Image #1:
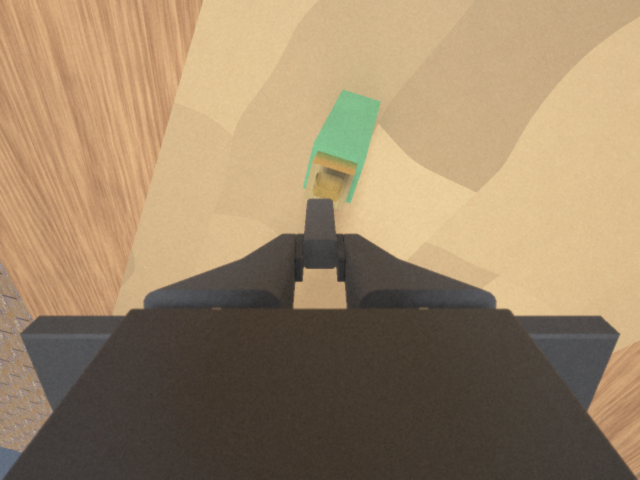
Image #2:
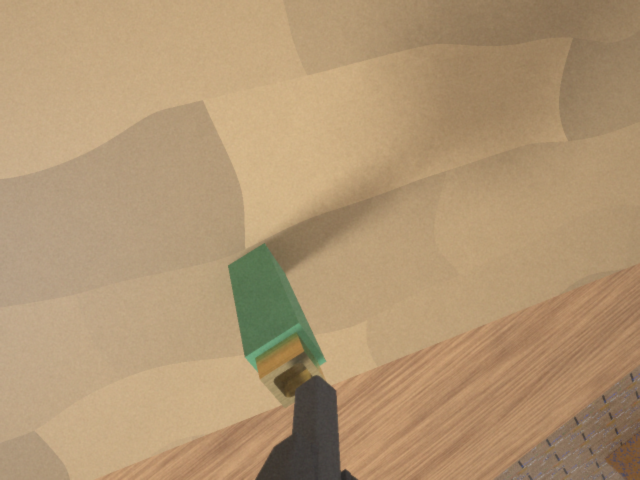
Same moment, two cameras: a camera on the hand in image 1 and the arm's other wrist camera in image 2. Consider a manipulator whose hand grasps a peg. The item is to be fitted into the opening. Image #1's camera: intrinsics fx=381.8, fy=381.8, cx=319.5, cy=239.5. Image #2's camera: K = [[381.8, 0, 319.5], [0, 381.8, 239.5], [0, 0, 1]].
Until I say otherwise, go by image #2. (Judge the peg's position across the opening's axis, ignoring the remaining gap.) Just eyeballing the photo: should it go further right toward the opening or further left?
It should go further left.
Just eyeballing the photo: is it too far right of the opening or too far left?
It's too far right.
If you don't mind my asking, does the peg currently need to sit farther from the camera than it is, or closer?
farther
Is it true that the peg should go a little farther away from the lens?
Yes
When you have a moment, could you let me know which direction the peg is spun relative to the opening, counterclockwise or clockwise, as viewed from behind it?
Counterclockwise
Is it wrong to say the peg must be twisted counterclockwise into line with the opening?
Yes
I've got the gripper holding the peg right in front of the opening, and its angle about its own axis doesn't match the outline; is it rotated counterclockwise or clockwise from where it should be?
It's rotated 15° counterclockwise from where it should be.
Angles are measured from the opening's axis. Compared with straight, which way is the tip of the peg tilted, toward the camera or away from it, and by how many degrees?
Away from the camera, 5°
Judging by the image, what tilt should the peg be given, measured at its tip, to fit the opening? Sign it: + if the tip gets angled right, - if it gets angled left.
-16°
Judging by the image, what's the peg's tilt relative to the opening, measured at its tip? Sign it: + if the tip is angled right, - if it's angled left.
16°
